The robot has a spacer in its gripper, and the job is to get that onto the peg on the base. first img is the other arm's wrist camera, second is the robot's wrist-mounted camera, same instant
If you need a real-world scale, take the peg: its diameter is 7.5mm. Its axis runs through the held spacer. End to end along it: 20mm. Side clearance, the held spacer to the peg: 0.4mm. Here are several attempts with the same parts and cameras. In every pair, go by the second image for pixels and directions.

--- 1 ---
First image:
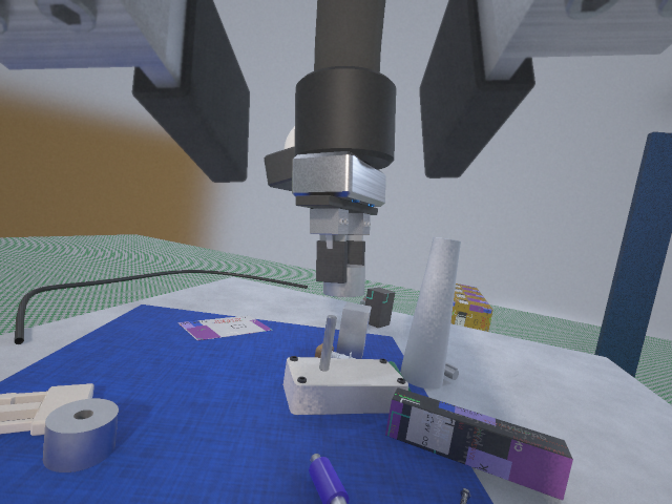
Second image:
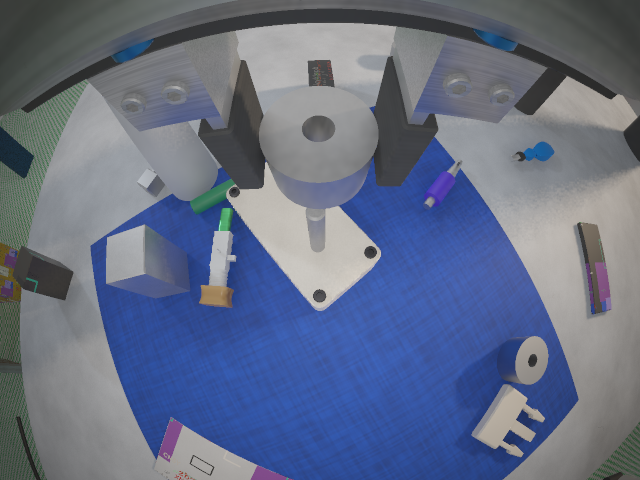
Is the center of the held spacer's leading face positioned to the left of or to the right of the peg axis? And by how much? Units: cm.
0.22 cm right
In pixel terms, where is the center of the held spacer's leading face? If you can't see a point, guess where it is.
(319, 164)
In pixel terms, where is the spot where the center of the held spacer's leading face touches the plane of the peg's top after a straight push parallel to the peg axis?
(320, 193)
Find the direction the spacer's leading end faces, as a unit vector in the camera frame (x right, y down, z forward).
[0.02, 0.19, 0.98]
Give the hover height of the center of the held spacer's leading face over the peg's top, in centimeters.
1.92

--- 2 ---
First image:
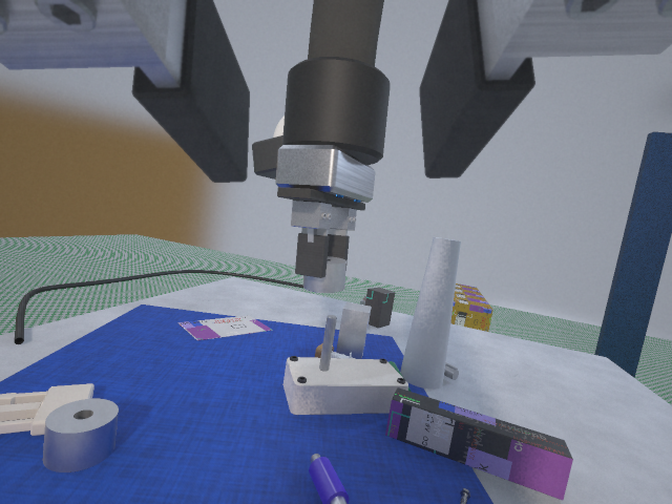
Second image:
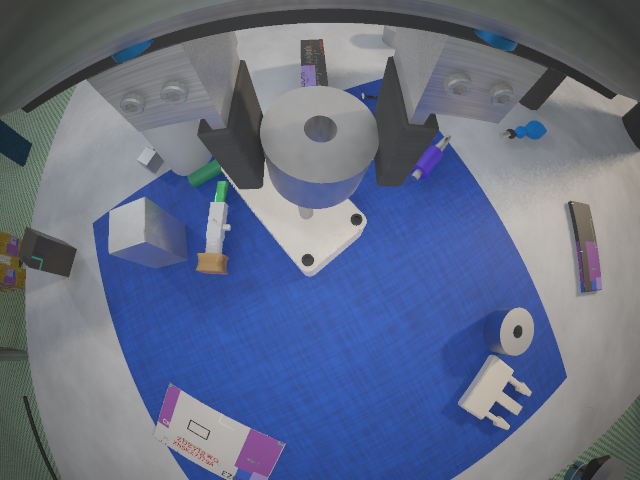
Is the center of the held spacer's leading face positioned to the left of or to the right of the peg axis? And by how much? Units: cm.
0.60 cm right
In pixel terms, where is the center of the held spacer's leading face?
(315, 164)
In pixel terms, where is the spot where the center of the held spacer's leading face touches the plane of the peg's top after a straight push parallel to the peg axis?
(317, 192)
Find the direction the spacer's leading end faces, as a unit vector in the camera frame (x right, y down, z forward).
[-0.08, 0.19, 0.98]
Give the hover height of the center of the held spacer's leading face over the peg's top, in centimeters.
2.14
